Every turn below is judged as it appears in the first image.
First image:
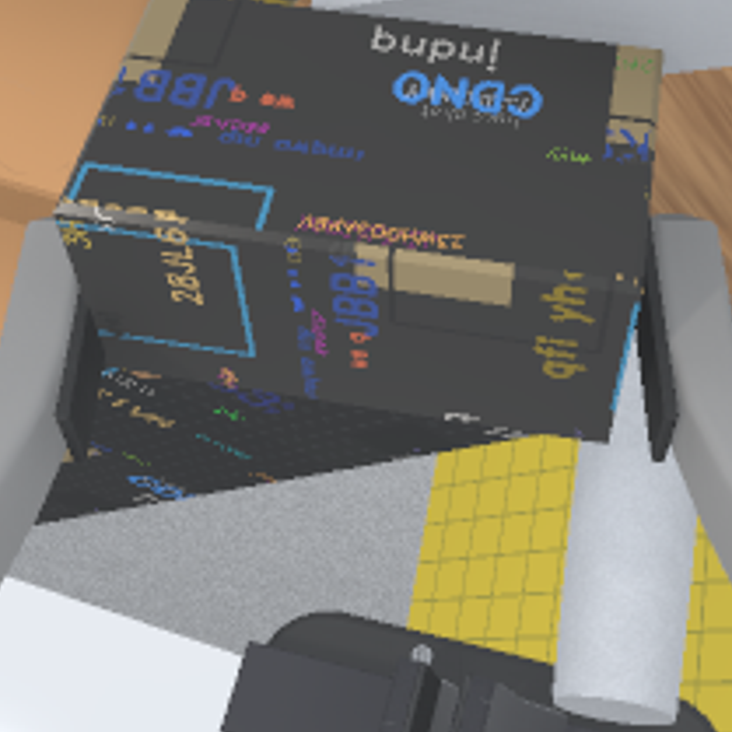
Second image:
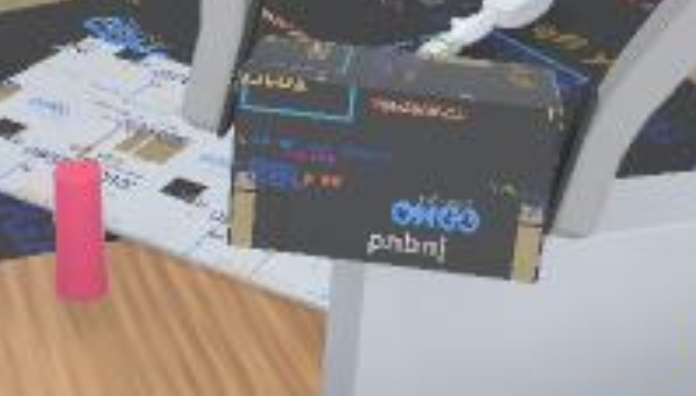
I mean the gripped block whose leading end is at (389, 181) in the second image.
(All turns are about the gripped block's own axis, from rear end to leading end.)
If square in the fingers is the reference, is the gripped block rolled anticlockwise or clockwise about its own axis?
Clockwise
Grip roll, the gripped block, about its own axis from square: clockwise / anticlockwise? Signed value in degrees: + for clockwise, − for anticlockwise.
10
